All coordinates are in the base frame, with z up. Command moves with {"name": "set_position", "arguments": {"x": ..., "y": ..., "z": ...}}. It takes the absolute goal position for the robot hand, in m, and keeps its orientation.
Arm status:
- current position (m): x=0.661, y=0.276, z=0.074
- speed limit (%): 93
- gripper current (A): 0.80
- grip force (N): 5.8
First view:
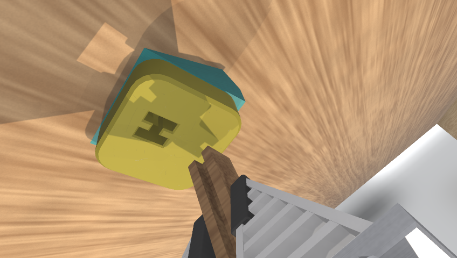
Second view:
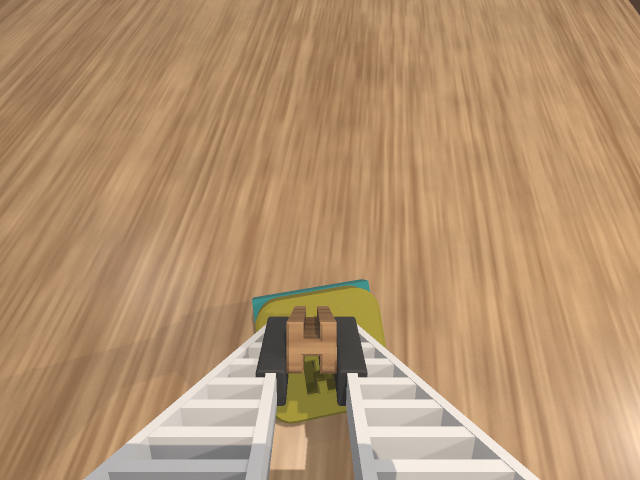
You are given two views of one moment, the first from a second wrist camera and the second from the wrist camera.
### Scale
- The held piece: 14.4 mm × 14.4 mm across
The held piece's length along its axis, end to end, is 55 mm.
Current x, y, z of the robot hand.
x=0.661, y=0.276, z=0.074

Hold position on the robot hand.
{"name": "set_position", "arguments": {"x": 0.661, "y": 0.276, "z": 0.074}}
